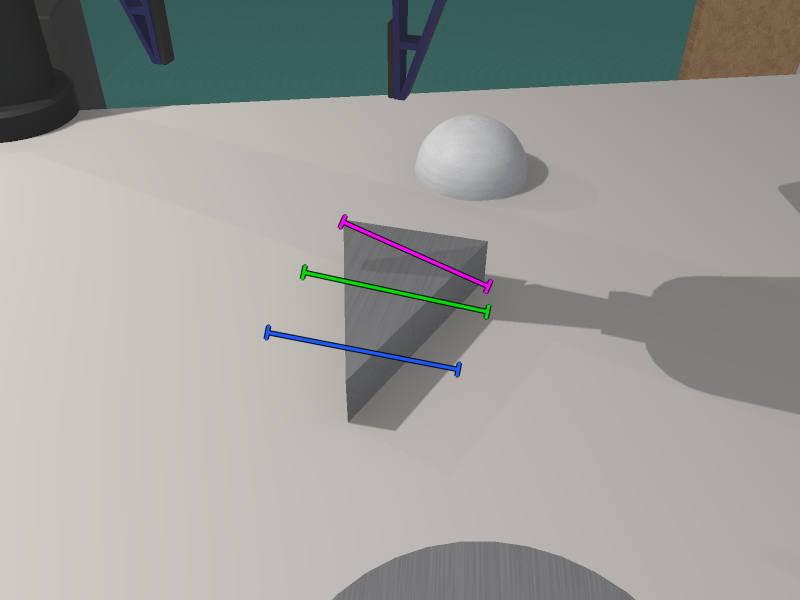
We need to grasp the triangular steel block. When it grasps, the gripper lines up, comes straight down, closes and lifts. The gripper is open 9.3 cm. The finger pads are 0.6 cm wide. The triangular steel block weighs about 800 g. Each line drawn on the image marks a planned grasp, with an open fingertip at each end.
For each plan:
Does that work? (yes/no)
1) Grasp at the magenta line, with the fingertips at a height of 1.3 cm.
no
